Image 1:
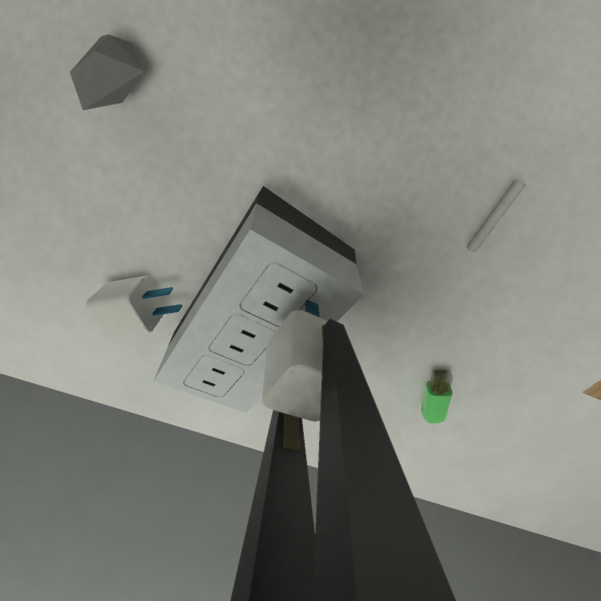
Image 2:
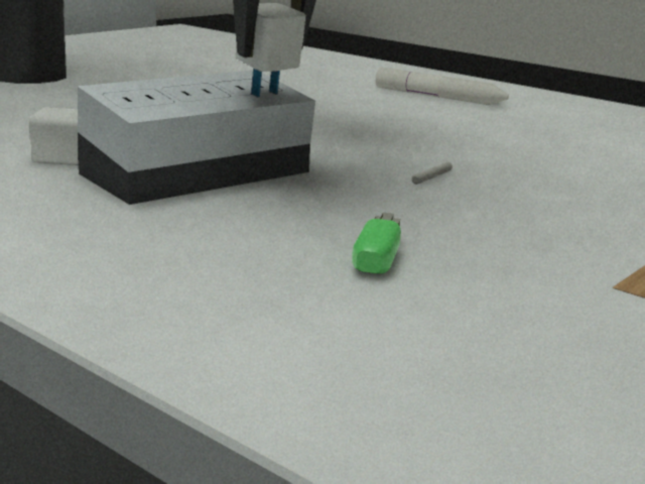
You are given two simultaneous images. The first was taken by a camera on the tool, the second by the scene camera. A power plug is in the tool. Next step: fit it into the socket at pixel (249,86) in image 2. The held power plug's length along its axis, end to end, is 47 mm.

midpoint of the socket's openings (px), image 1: (277, 297)
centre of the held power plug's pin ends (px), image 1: (304, 311)
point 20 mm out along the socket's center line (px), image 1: (275, 327)
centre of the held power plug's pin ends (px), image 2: (264, 94)
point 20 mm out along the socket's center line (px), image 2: (252, 51)
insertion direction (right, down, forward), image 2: [-0.12, 0.89, 0.45]
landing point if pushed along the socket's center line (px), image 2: (264, 94)
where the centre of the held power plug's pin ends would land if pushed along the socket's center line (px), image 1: (304, 311)

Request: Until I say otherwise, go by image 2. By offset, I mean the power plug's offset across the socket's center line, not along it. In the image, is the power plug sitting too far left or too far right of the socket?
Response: Right

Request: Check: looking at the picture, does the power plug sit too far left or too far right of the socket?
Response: Too far right

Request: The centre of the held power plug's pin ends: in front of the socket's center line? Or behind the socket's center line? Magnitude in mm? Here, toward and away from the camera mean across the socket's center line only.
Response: 12.2 mm in front

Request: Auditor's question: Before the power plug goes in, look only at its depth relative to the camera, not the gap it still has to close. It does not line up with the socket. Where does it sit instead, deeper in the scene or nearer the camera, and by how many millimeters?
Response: Nearer the camera, 12.2 mm

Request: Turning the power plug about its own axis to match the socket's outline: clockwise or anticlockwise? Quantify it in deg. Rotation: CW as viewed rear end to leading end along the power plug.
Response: 4° clockwise

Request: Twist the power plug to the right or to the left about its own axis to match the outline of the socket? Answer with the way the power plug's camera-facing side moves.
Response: left

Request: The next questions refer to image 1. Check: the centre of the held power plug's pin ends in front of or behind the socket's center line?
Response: behind

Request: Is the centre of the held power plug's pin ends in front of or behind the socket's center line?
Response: behind

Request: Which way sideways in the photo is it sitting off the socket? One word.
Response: right

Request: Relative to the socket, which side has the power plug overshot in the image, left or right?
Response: Right
